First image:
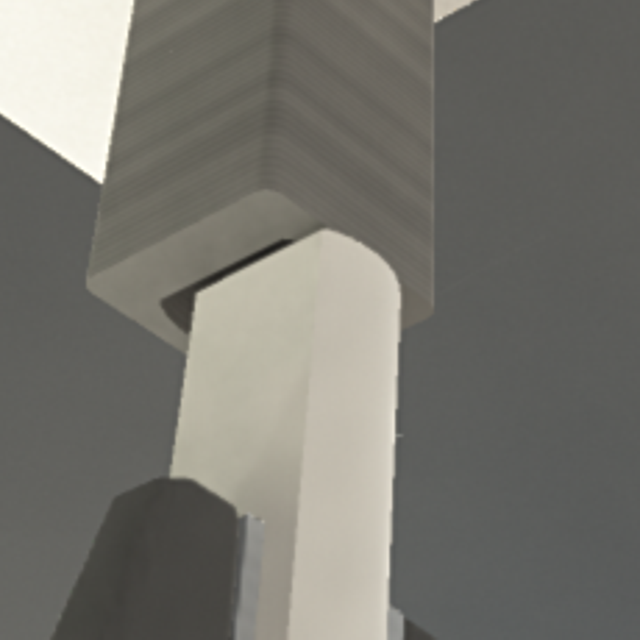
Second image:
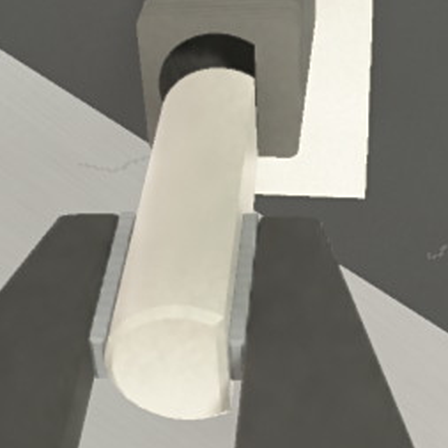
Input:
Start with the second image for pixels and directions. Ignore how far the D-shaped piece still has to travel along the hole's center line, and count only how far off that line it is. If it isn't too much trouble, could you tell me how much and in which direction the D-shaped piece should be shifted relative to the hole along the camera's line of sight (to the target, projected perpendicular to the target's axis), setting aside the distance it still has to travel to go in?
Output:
3.4 mm toward the camera

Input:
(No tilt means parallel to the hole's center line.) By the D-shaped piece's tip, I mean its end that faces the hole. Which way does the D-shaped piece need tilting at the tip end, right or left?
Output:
Right

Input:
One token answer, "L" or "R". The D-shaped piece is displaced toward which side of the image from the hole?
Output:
R

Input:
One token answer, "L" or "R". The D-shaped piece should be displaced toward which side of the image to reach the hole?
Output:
L
